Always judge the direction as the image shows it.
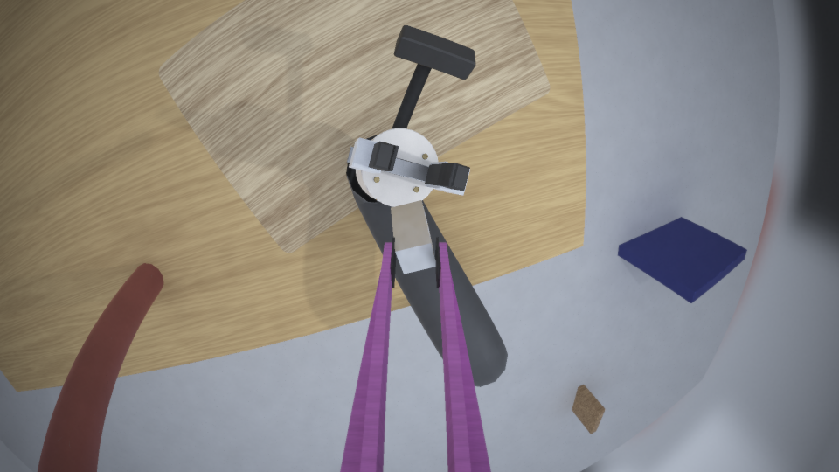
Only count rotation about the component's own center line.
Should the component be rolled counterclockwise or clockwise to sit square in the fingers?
Clockwise

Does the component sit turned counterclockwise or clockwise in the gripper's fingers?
Counterclockwise
